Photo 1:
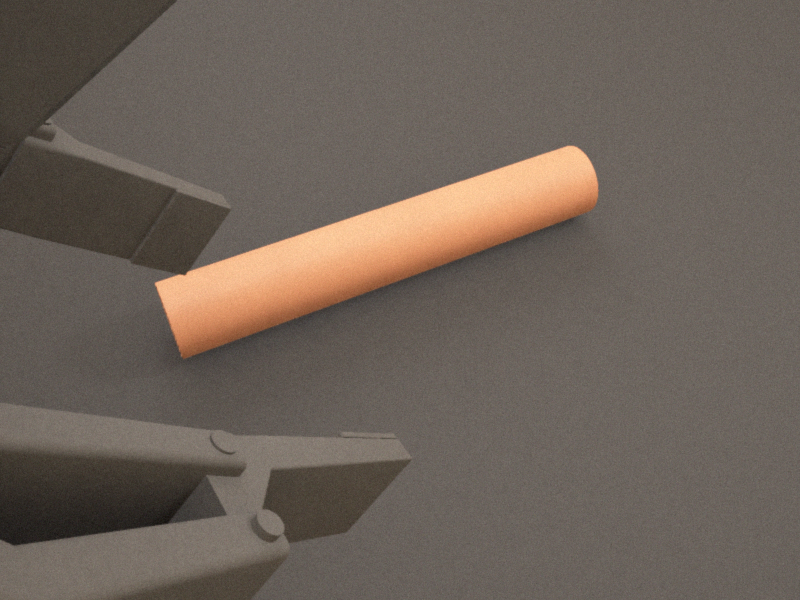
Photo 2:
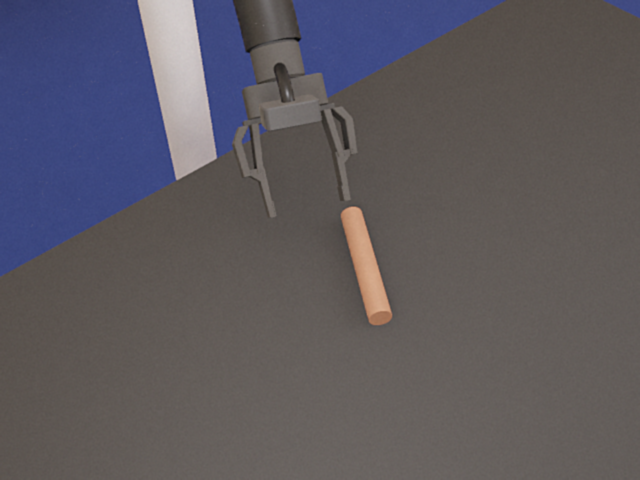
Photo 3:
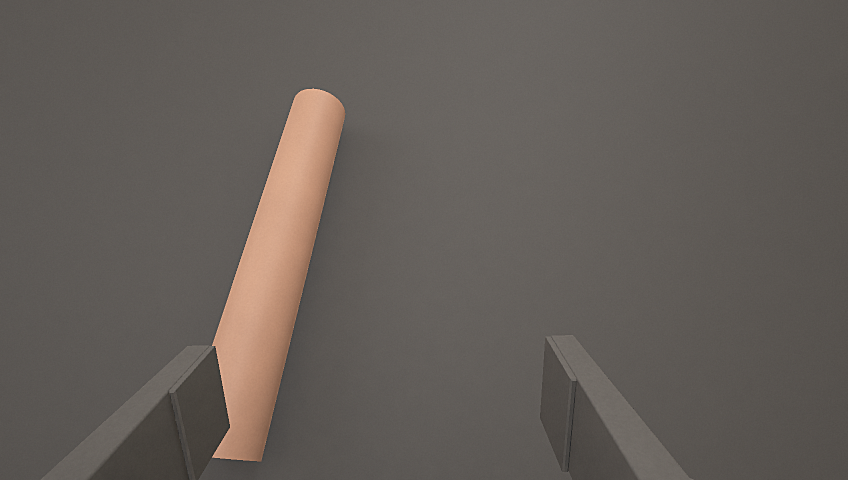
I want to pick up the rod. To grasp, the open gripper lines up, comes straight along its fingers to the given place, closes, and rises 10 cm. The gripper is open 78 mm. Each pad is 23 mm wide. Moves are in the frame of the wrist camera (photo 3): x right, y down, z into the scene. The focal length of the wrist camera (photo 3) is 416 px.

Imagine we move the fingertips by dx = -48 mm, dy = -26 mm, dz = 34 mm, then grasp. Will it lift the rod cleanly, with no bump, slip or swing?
No

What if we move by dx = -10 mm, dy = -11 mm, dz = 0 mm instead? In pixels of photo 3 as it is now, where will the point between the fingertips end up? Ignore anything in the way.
(341, 338)

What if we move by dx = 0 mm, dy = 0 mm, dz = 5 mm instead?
(385, 376)

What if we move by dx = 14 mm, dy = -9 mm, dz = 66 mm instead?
(432, 304)

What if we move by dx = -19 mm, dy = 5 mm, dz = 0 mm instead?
(304, 404)

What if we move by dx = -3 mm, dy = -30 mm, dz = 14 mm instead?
(378, 257)

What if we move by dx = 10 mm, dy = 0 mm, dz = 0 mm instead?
(423, 382)
